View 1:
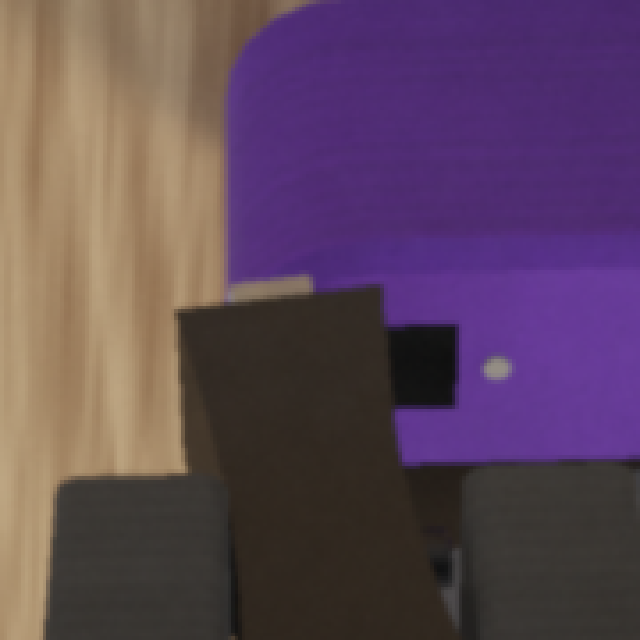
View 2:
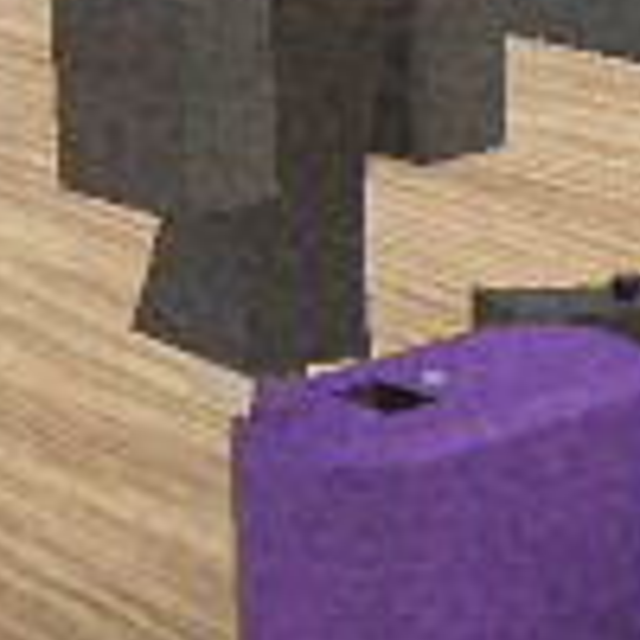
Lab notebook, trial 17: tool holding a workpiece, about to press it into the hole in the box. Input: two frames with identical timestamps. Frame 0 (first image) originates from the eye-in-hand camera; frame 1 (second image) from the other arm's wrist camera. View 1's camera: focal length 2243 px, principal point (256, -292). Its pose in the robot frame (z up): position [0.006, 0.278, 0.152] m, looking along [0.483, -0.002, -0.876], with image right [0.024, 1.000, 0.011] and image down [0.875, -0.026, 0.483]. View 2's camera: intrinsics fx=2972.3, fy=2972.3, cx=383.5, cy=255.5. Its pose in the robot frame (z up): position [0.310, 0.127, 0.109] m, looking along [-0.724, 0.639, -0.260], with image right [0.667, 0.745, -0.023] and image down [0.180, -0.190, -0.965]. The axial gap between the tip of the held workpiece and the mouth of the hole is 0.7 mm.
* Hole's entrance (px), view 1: (417, 367)
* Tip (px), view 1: (270, 319)
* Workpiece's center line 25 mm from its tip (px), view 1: (330, 616)
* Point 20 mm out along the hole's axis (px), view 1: (439, 592)
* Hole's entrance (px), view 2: (383, 396)
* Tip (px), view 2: (244, 402)
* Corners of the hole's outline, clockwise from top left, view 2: (324, 393), (376, 378), (442, 399), (390, 415)
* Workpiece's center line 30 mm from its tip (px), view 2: (279, 53)
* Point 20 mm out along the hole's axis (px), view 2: (378, 170)
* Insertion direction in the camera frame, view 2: [0.02, 0.97, 0.26]
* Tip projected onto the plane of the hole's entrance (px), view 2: (245, 409)
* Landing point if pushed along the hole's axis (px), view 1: (269, 313)
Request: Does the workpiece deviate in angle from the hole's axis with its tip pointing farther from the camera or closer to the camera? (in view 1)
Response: Closer
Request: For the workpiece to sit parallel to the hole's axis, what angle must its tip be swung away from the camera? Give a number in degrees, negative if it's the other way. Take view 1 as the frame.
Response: +3
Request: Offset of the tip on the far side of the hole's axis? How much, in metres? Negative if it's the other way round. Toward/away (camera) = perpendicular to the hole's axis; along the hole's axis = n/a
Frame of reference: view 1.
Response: -0.0061
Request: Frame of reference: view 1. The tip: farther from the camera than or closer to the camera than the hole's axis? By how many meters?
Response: Closer, 0.0061 m
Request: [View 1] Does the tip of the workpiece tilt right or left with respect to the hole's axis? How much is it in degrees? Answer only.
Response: Left, 8°
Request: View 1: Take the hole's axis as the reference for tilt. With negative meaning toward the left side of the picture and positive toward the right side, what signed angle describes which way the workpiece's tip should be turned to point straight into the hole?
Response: +8°
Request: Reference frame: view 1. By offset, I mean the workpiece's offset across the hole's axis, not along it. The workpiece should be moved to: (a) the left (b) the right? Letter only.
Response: b
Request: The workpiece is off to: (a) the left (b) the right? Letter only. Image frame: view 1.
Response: a
